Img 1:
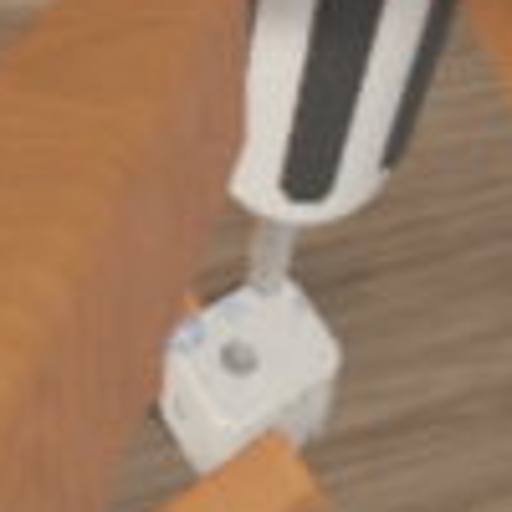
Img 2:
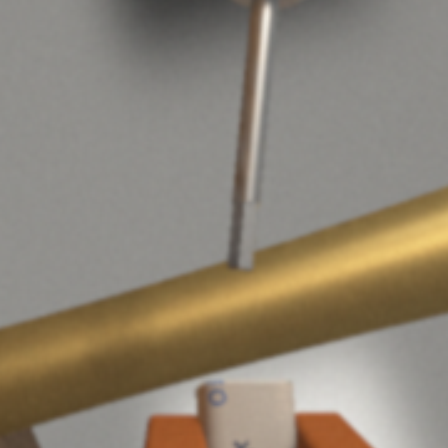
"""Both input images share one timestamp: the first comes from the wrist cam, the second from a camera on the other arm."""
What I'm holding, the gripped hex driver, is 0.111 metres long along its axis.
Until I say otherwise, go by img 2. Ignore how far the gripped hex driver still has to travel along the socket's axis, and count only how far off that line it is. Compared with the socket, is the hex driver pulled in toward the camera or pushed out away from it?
Pushed out
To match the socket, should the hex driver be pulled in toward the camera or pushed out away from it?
Pulled in
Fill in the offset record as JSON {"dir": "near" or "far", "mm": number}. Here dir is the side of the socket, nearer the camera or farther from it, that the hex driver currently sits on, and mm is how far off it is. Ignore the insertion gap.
{"dir": "far", "mm": 1.8}
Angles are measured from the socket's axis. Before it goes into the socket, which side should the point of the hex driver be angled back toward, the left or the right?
It should be angled back toward the right.
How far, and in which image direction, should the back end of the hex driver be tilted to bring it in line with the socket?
7° to the left
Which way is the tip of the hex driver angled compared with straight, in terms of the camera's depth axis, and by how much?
Away from the camera, 5°
